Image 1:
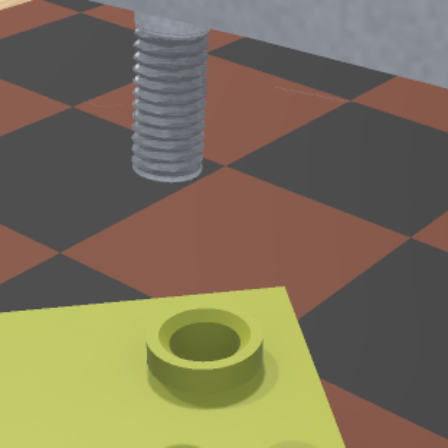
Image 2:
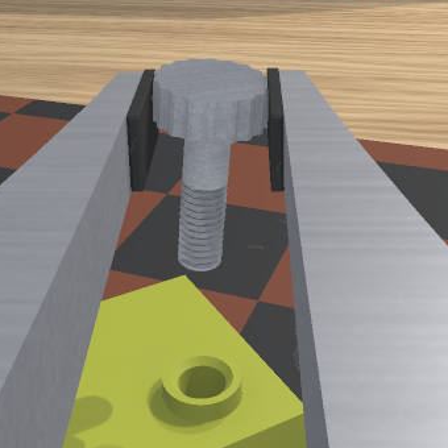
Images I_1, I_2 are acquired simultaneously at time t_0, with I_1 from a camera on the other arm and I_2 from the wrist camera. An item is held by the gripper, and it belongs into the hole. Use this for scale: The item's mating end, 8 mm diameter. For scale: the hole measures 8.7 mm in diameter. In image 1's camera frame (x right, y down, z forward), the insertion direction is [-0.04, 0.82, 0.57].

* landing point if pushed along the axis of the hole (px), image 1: (174, 327)
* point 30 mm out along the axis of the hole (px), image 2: (196, 226)
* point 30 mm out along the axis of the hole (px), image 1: (199, 102)
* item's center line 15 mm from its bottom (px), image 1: (172, 35)
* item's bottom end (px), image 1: (167, 169)
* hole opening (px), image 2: (201, 376)
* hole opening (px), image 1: (204, 334)
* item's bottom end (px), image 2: (199, 259)
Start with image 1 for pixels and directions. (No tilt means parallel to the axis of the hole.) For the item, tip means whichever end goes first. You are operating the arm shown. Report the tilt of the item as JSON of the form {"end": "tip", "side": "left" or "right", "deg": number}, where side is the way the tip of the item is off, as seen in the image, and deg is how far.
{"end": "tip", "side": "left", "deg": 4.2}
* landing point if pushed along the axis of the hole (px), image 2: (203, 361)
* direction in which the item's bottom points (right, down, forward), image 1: [-0.11, 0.86, 0.49]
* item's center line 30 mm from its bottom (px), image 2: (210, 102)
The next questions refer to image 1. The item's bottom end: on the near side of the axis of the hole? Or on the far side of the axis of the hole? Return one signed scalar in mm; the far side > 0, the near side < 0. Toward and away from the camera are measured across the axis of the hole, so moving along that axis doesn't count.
2
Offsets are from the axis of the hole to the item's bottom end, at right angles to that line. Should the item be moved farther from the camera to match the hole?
No
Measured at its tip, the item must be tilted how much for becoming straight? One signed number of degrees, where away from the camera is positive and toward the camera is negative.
+4.2°
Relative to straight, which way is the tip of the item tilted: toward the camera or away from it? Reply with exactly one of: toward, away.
toward
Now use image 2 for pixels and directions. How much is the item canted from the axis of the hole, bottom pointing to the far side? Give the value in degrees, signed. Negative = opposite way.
2.6
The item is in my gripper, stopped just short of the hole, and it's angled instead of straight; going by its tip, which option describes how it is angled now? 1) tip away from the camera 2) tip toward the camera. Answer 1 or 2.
1
